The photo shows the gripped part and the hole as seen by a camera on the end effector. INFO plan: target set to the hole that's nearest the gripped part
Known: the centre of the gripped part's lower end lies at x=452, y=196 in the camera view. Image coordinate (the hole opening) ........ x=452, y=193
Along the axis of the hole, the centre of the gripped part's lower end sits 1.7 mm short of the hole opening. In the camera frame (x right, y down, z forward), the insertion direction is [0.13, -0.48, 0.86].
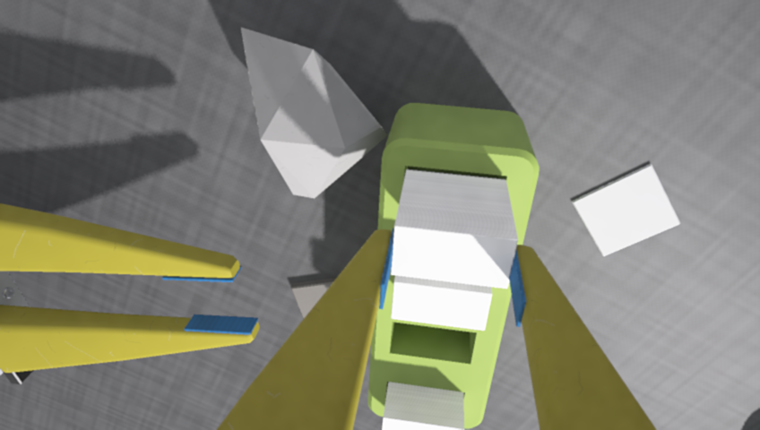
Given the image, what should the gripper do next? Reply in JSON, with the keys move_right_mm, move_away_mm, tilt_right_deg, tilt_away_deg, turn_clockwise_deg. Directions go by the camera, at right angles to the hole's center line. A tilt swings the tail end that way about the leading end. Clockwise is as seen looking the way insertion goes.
{"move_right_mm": -0.1, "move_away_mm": 0.0, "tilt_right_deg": 0, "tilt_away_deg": 0, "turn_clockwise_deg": 0}

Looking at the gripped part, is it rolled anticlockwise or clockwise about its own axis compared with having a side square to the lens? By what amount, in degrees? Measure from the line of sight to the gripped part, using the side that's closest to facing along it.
6° clockwise

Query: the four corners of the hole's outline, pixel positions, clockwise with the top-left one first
x=405, y=165, x=507, y=175, x=498, y=221, x=401, y=210

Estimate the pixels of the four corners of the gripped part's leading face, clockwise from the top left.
x=406, y=169, x=506, y=179, x=497, y=222, x=402, y=211

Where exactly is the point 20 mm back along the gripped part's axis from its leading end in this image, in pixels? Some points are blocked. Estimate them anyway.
x=452, y=227

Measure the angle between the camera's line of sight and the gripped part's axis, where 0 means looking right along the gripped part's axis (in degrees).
27

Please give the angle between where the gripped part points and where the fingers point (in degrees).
0

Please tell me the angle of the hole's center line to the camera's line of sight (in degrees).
27

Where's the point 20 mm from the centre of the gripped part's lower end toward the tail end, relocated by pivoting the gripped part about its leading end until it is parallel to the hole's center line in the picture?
x=452, y=227

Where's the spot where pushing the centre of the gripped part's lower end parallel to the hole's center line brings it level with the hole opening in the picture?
x=452, y=193

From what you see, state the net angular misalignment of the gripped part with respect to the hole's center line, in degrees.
0
